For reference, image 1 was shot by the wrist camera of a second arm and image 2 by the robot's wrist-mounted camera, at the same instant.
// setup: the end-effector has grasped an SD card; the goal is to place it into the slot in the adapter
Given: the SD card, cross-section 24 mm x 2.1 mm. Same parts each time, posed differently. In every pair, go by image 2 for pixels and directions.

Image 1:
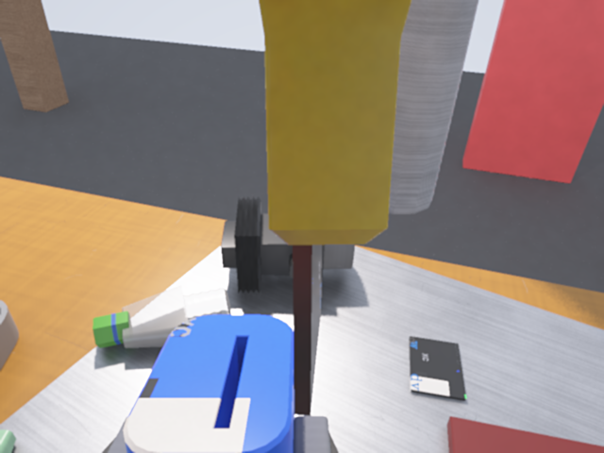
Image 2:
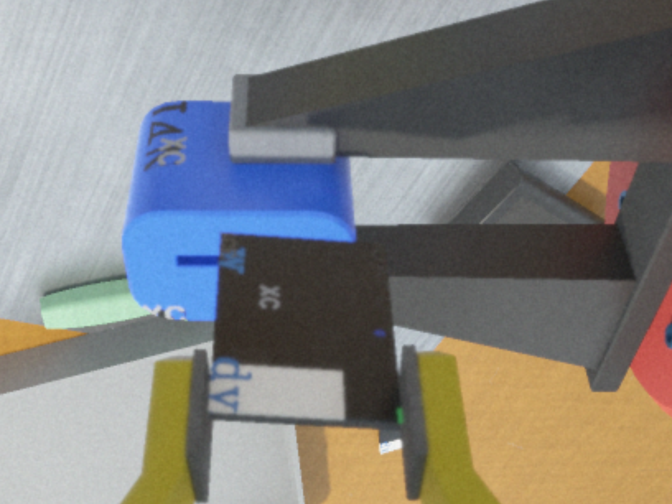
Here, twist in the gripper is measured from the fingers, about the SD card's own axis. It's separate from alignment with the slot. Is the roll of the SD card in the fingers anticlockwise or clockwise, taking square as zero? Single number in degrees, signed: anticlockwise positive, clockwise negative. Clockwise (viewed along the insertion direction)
-7

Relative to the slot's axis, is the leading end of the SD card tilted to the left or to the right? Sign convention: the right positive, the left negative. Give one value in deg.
0

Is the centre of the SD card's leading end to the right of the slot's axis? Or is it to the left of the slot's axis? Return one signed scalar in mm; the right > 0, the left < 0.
+8.0

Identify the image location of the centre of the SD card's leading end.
[302, 242]

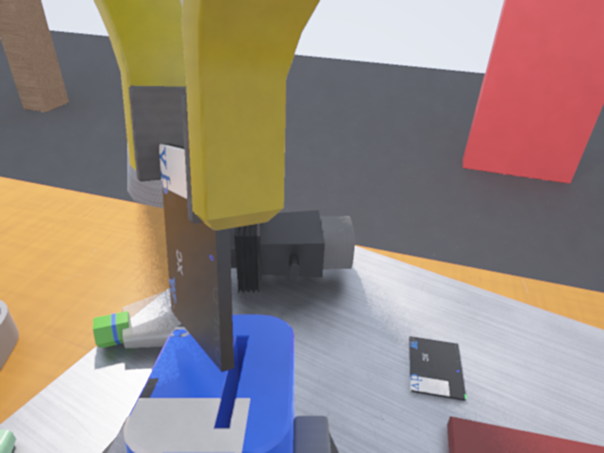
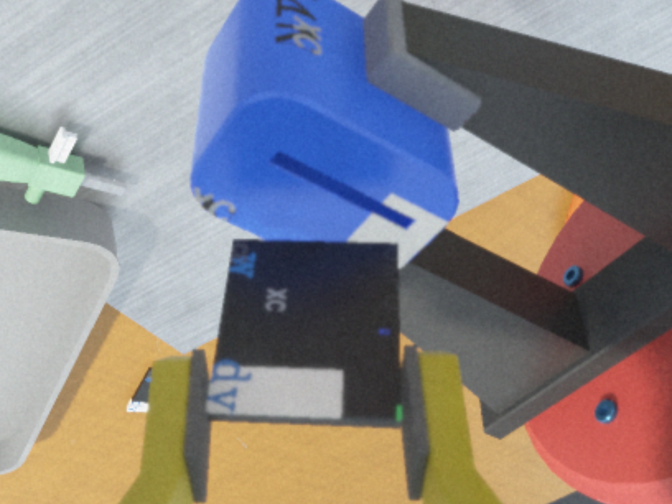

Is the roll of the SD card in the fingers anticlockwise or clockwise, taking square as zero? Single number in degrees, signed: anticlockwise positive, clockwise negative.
0

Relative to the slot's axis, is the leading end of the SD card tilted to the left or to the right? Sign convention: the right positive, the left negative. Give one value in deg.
+3

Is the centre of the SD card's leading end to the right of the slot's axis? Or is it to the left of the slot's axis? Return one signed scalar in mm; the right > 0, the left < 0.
-4.5

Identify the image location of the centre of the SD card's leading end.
[315, 245]

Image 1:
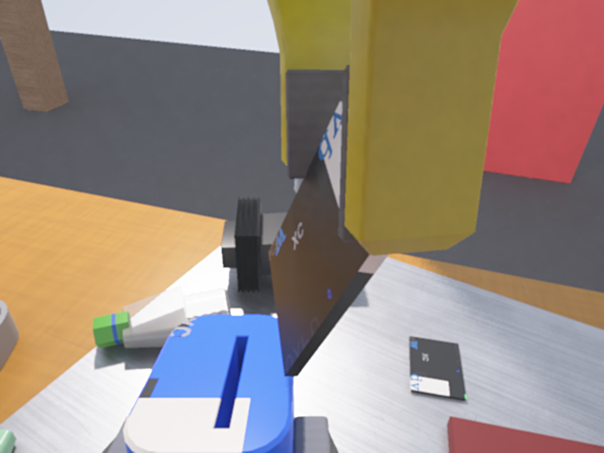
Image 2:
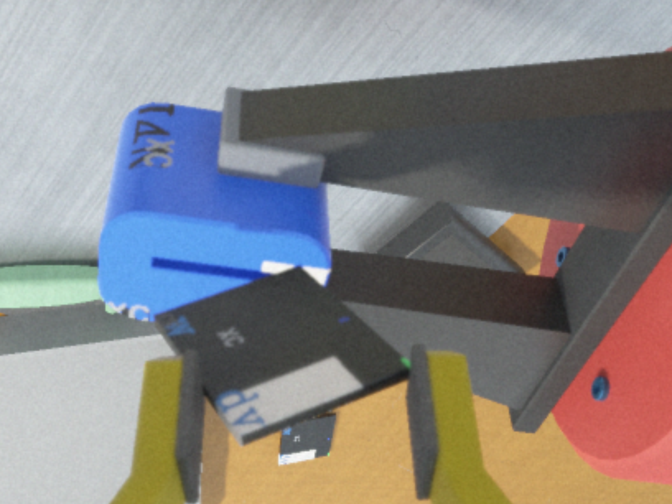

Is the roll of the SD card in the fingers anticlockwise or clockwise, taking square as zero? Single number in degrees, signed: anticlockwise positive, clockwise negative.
+5

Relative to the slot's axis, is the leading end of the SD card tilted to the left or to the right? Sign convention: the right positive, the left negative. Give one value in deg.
-24

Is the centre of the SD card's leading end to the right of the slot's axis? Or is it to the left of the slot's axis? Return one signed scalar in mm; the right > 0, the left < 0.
+0.7

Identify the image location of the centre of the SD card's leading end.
[228, 294]

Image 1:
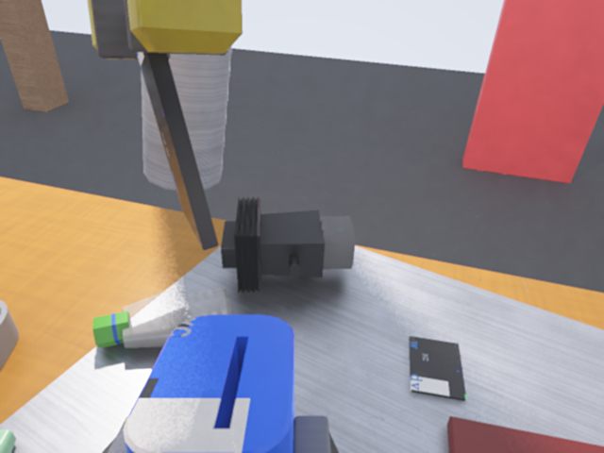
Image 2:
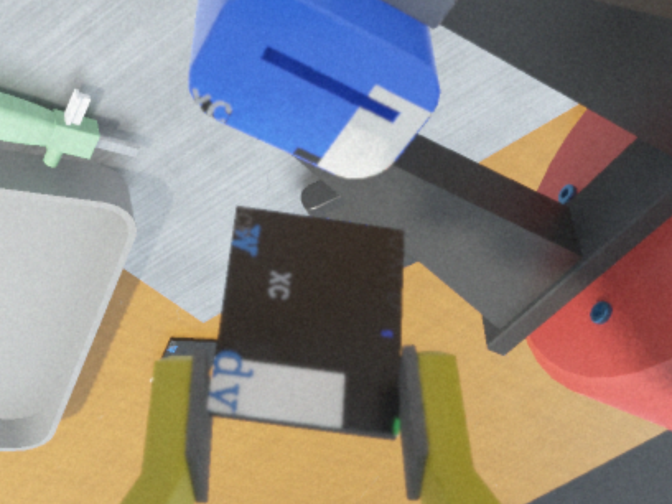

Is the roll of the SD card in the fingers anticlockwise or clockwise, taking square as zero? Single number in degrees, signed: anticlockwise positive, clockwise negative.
-9

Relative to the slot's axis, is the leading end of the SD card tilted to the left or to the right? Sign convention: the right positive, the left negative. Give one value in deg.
+5

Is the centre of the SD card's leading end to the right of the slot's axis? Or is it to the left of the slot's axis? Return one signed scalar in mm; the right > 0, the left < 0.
-2.6

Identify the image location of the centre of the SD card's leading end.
[319, 221]
